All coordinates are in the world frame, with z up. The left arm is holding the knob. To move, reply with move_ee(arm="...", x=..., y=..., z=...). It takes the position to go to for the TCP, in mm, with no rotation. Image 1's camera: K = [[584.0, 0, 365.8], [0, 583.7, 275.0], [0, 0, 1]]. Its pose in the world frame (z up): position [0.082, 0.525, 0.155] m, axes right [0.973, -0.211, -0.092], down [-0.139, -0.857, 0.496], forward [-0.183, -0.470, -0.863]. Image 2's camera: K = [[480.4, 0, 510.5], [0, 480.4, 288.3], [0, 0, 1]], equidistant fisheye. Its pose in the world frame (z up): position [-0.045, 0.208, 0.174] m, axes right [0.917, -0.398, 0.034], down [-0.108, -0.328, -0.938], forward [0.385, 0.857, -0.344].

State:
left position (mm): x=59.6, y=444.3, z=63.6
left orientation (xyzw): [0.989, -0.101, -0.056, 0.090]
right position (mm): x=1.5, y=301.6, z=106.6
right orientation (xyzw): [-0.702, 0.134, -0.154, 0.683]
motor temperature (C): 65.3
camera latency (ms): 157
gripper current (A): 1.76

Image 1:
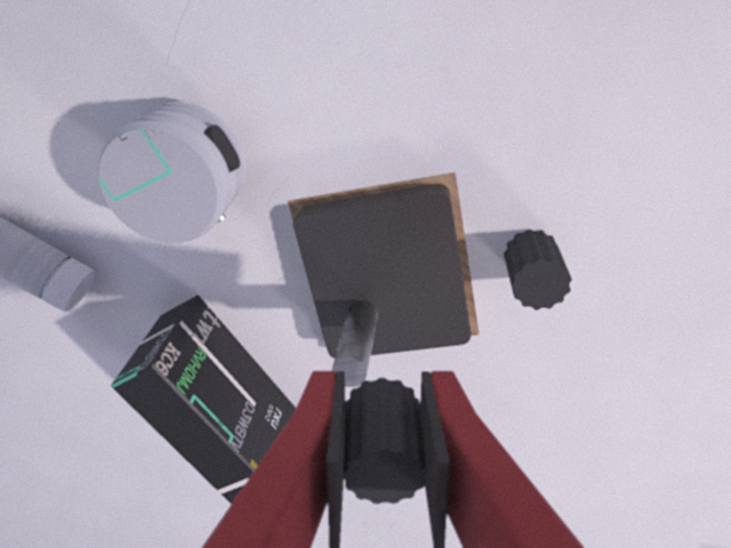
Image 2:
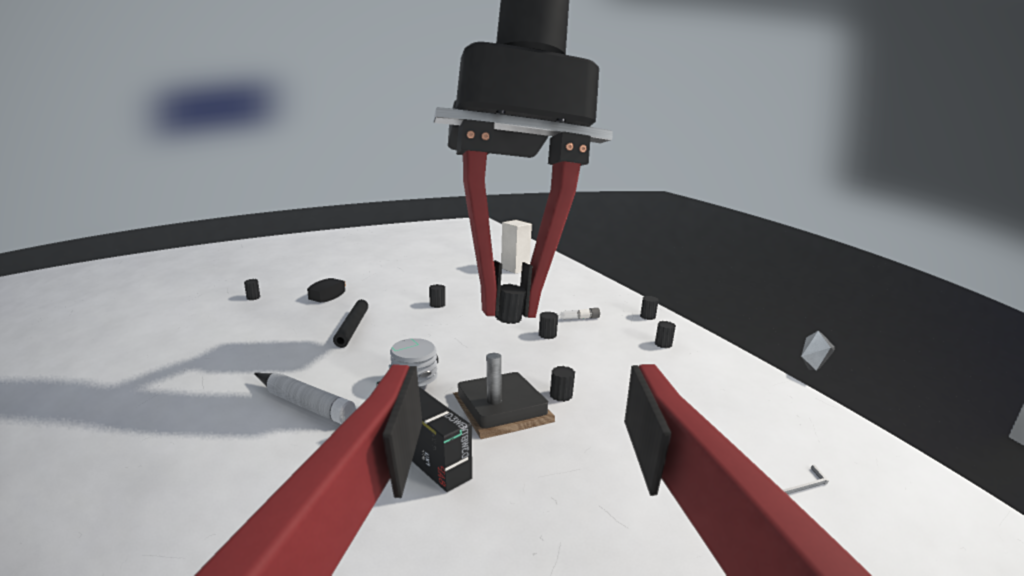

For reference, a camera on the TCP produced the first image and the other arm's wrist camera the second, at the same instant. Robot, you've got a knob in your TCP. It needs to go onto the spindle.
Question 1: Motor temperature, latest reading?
65.3 C

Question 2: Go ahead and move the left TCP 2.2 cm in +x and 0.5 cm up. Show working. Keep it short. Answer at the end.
Now at x=59.6, y=444.3, z=63.6
Move by x=22.0, y=0.0, z=5.0
x: 59.6 + 22.0 = 81.6
y: 444.3 + 0.0 = 444.3
z: 63.6 + 5.0 = 68.6
So: move_ee(arm="left", x=81.6, y=444.3, z=68.6)
